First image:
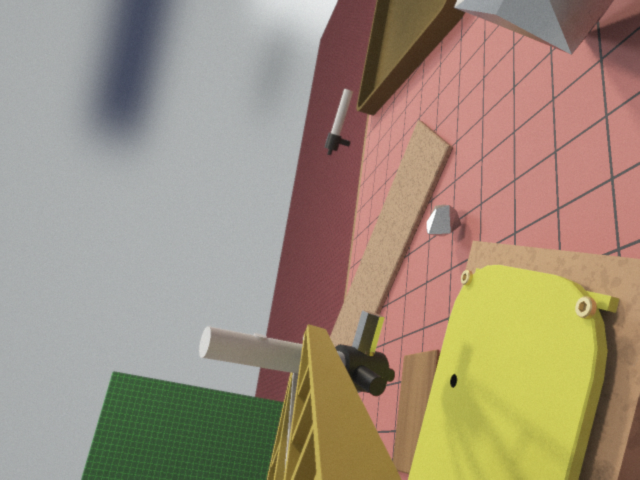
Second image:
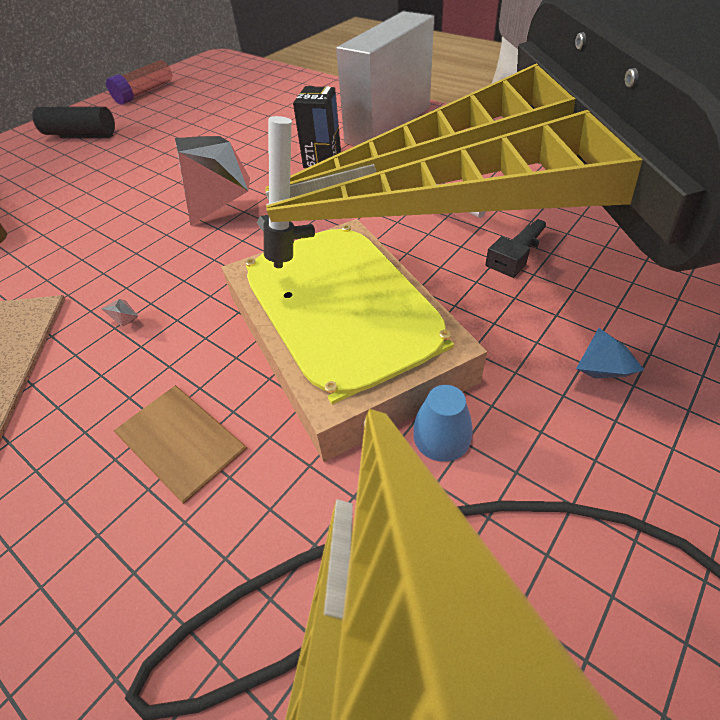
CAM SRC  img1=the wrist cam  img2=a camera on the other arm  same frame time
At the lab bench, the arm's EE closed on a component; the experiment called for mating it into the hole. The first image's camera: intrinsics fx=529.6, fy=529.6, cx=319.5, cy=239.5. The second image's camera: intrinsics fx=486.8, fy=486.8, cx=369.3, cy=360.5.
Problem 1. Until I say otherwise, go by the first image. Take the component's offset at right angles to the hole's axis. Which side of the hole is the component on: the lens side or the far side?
the far side
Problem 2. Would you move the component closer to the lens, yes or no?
Yes
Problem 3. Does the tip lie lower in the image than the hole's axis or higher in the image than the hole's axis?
Lower
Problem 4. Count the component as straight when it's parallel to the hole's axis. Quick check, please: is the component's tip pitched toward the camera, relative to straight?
No
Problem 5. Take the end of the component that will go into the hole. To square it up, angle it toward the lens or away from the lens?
Toward the lens
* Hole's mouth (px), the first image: [453, 380]
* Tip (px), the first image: [391, 375]
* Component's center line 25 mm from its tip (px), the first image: [313, 361]
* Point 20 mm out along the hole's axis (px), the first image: [388, 367]
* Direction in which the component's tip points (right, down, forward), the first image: [0.86, 0.26, 0.44]
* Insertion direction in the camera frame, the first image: [0.94, 0.24, 0.23]
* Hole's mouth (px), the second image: [288, 295]
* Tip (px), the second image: [278, 266]
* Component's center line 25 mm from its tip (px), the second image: [279, 206]
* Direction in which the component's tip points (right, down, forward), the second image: [-0.14, 0.74, 0.66]
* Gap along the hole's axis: 18 mm
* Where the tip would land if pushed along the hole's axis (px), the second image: [286, 299]
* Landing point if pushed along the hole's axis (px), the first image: [448, 386]
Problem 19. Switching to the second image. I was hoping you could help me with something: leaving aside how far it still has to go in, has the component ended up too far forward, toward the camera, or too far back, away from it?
forward
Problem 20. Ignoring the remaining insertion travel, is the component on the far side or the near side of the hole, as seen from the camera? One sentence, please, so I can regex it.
It is on the near side.
